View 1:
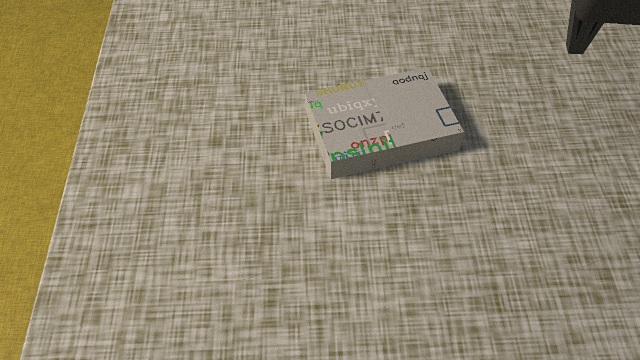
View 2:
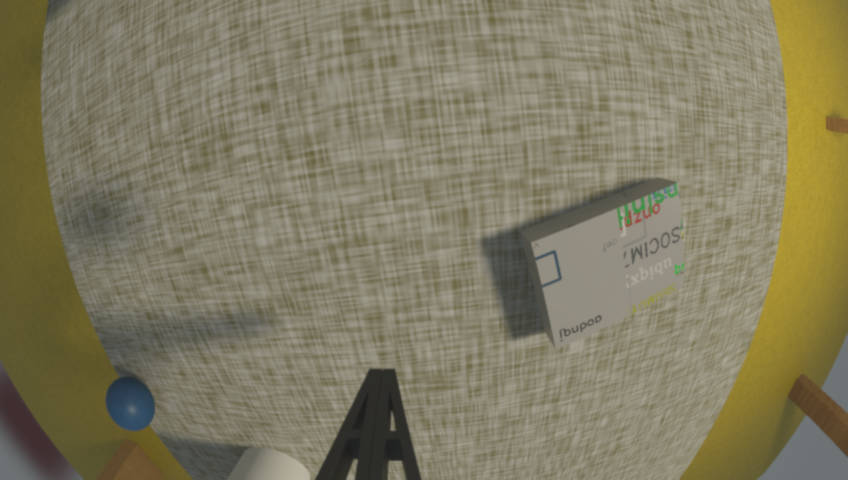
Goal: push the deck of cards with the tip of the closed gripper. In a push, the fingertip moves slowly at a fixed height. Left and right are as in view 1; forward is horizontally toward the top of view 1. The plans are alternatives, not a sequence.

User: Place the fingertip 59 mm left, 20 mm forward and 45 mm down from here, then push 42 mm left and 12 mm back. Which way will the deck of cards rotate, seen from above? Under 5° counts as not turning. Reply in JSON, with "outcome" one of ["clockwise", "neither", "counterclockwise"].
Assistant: {"outcome": "counterclockwise"}

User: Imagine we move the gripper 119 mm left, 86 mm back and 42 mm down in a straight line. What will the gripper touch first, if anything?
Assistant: Nothing

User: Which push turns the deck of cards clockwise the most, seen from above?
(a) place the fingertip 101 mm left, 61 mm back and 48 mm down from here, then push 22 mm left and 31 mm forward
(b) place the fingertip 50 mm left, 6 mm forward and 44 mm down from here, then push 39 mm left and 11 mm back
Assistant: (a)

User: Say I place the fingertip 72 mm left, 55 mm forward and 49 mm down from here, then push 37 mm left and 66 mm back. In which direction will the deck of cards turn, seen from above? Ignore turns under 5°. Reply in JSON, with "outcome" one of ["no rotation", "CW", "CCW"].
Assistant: {"outcome": "CW"}

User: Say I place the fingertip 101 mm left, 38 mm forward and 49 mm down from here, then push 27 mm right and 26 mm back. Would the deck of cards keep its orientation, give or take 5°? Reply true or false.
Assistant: false

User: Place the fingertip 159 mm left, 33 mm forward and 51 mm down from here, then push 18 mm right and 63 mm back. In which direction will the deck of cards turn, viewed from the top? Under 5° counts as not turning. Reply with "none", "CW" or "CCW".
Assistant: CCW

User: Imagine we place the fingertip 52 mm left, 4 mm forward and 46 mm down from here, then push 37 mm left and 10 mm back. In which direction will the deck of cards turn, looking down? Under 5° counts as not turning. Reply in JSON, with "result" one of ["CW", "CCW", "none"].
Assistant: {"result": "none"}

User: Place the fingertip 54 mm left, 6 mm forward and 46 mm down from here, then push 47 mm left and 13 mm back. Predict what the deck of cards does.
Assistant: It slides along with almost no turn.
